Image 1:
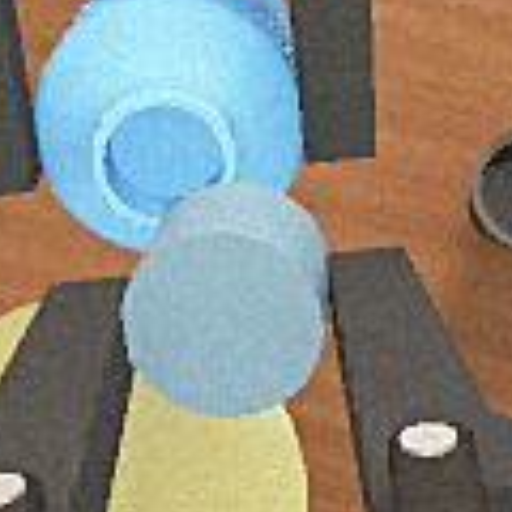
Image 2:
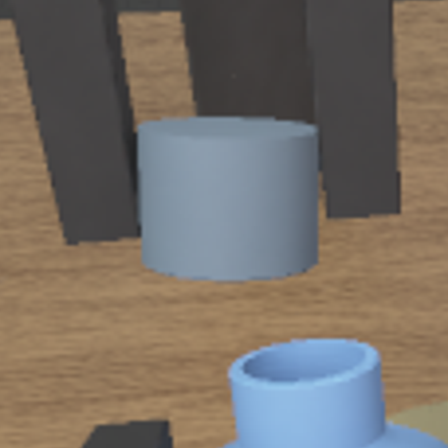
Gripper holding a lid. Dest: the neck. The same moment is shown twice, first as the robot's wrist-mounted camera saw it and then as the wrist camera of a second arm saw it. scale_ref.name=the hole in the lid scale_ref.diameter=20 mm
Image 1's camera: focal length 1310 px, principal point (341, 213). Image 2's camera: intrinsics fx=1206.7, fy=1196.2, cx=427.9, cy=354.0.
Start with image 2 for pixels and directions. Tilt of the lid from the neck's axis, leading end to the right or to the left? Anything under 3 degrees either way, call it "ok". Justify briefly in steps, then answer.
Leading end at (231, 261)
10 mm back along its center line: (230, 187)
If it were straight, that would be at (221, 187)
The difference has a component of 8.9 px to the right
At about 7.77 px/mm, that's 8.9 / 7.77 = 1.1 mm
Its rear end leans asin(1.1 / 10) = 6° that way, so its leading end points to the left
Final answer: Left
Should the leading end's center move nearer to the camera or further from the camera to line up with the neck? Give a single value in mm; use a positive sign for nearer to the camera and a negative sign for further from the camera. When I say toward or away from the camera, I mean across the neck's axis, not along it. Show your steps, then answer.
Image 2: leading end at (231, 261), neck at (304, 360)
Image 1: leading end at (239, 268), neck at (163, 163)
Let g be the gap along the axis, d the offset away from image 2's camera, and s the offset to the right in image 2
s ≈ -7.7 mm
In image 2 it looks 14.3 mm out along the axis: 0.95 g + 0.3 d + 0.01 s = 14.3
In image 1 it looks 11.3 mm out along the axis: 0.3 g + 0.89 d + 0.35 s = 11.3
Solving: g = 11.4 mm, d = 11.9 mm
Final answer: 11.9
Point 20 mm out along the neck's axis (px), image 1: (154, 213)
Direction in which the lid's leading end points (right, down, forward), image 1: [0.04, -0.34, 0.94]
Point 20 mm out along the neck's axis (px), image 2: (286, 206)
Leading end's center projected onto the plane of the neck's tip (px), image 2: (241, 341)
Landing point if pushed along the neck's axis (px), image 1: (239, 237)
